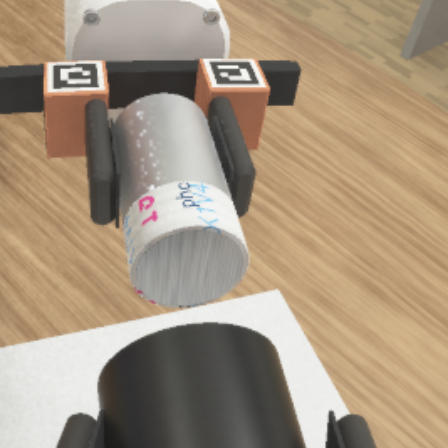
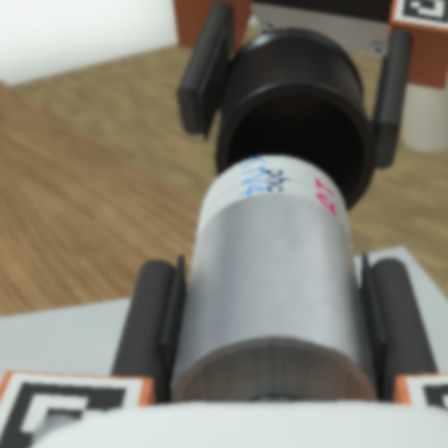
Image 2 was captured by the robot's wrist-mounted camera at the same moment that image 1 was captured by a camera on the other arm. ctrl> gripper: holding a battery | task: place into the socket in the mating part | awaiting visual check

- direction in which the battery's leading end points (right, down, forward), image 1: [0.18, 0.71, -0.68]
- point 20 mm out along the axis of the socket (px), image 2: (299, 202)
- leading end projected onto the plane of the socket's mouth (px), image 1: (214, 375)
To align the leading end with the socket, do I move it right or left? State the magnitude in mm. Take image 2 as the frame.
4.8 mm right
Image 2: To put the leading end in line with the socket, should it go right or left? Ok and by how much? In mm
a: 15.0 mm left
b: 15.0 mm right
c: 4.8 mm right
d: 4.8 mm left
c
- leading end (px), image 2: (273, 221)
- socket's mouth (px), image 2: (296, 159)
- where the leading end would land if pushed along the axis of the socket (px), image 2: (273, 161)
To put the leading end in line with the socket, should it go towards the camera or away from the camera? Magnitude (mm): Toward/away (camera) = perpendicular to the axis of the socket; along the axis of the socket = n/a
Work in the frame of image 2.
0.1 mm towards
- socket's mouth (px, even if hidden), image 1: (189, 377)
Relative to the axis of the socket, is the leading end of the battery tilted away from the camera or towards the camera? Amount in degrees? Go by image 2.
1° towards
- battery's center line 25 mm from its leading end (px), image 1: (173, 194)
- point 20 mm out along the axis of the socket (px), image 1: (172, 295)
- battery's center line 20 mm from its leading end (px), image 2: (273, 284)
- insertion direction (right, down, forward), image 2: [-0.02, -0.32, 0.95]
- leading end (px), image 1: (190, 270)
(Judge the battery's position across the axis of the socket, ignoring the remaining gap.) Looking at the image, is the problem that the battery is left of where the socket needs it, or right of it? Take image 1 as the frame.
It's right of it.
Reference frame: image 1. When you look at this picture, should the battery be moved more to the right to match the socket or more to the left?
left
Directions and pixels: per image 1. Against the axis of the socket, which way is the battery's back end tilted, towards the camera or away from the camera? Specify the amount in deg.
1° away
